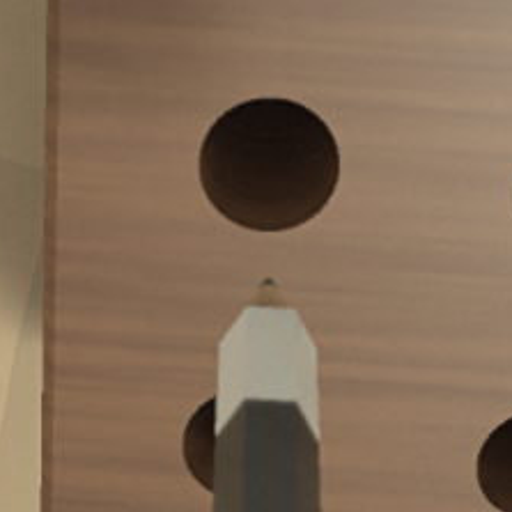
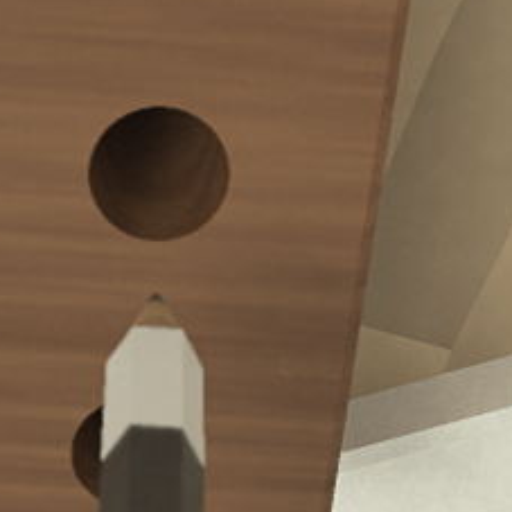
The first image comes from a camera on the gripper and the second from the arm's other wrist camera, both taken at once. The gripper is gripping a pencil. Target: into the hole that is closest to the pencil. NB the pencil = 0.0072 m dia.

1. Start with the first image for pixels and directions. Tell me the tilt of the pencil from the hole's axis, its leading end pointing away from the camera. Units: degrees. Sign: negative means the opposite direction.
1

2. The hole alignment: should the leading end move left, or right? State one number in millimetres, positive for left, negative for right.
0.1
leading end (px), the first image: x=268, y=282
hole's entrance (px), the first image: x=269, y=165
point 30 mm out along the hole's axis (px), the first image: x=266, y=330
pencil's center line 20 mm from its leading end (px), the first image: x=267, y=406
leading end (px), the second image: x=156, y=297
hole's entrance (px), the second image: x=158, y=175
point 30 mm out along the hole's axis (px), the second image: x=157, y=343
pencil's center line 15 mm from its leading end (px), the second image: x=154, y=394
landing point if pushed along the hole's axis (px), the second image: x=157, y=176
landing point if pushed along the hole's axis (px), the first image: x=270, y=164

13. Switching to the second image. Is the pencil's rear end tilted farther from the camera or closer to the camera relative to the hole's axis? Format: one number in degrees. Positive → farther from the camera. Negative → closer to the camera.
1
